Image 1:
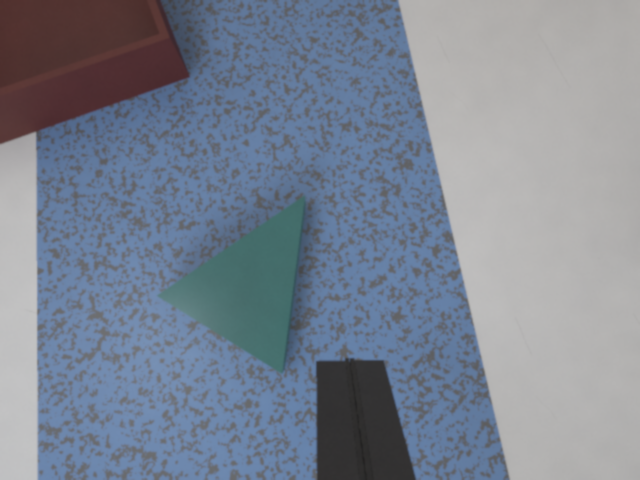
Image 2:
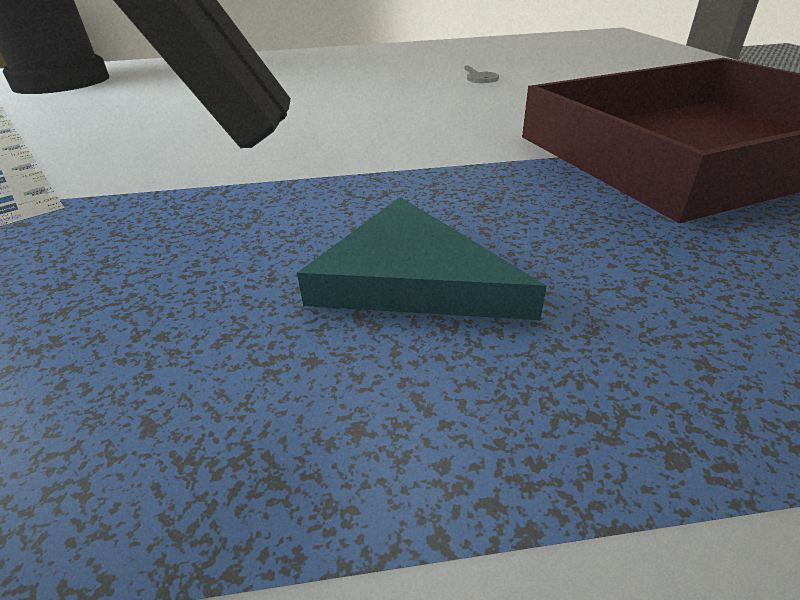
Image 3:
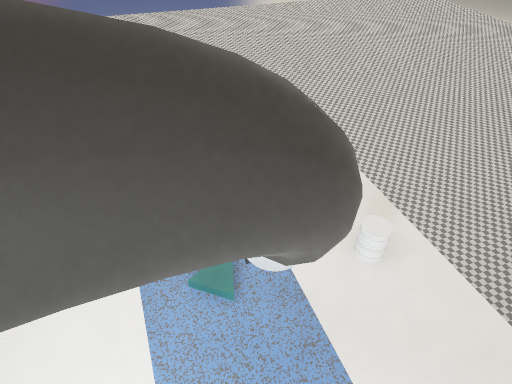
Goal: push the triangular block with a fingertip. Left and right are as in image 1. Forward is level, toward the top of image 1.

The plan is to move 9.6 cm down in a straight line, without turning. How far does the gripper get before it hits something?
About 7.3 cm
